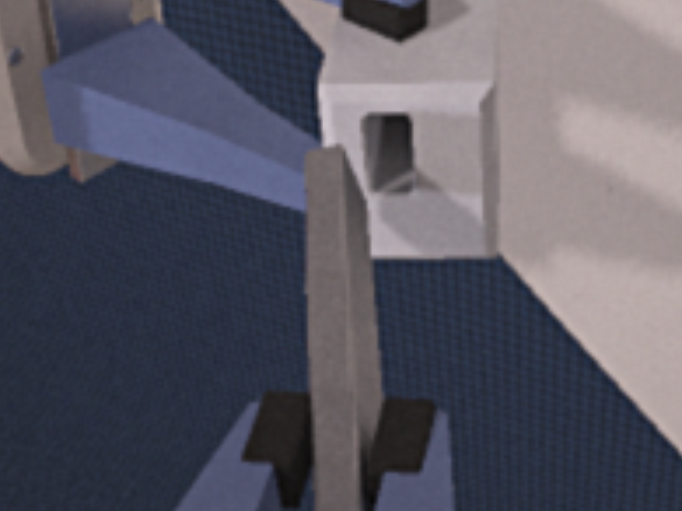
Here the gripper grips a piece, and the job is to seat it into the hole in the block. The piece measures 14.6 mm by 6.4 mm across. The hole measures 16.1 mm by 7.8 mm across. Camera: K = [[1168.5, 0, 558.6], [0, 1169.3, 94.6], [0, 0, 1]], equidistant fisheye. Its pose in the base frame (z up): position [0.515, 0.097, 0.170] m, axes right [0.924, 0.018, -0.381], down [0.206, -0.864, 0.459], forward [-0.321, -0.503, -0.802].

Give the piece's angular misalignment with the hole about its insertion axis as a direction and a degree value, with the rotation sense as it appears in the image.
anticlockwise 12 deg

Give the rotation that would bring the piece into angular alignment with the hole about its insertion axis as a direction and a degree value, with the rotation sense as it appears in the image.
clockwise 12 deg

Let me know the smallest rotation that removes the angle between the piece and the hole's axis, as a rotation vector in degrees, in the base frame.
[-9, -8, 4]

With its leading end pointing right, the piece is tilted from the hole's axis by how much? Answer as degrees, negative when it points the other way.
-10

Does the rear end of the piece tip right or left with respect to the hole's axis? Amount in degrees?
10° right

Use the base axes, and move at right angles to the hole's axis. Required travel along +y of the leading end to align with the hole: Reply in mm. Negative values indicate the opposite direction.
-1.0

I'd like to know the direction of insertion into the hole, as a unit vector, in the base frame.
[-0.41, 0.00, -0.91]

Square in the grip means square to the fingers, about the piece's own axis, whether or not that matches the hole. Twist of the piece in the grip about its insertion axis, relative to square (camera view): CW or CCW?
CCW

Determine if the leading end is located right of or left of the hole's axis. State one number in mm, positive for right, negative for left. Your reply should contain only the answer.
-8.0

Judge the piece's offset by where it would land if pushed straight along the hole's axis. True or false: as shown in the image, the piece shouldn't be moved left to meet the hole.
True

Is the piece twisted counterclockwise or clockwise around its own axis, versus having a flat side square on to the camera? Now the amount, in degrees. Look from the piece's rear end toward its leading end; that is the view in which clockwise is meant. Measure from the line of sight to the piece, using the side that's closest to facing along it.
17° counterclockwise

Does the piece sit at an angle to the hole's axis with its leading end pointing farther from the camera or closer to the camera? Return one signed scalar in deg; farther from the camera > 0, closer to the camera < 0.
-8

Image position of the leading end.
[336, 178]

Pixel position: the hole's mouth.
[390, 156]

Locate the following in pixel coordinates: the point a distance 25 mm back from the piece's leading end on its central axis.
[342, 296]

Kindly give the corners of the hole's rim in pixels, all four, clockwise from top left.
[363, 115], [410, 114], [416, 195], [370, 196]

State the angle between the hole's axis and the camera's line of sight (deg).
34

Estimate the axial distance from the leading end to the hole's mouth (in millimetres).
8.0

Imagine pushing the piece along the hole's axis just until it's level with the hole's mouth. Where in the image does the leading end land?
[342, 151]
